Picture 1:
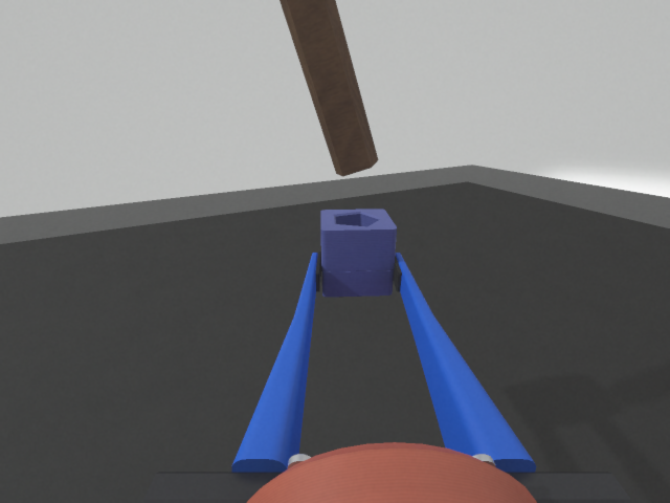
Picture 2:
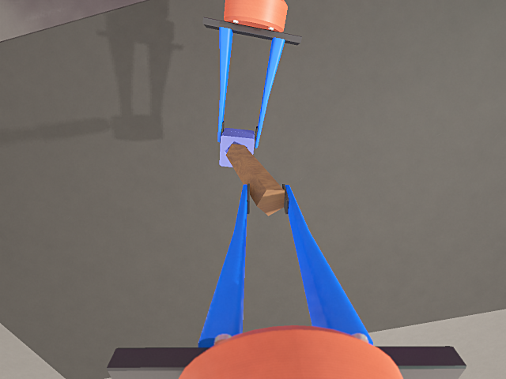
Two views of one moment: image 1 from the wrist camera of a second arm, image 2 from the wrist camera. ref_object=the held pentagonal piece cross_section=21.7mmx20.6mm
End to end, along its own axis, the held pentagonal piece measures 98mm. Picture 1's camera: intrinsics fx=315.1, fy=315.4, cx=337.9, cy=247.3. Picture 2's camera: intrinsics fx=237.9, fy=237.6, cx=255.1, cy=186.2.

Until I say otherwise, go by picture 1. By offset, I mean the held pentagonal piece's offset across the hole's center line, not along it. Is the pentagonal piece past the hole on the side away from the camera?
No
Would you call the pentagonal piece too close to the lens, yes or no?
Yes
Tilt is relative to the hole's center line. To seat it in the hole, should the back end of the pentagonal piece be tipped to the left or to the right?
right
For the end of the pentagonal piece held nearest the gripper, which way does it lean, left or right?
left
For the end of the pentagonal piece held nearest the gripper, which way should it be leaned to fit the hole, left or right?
right
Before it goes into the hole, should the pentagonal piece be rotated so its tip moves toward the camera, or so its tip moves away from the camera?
It should be rotated so its tip moves toward the camera.
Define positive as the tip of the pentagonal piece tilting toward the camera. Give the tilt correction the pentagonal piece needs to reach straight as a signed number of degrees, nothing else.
2
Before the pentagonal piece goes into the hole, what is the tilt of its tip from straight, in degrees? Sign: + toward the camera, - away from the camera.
-2°
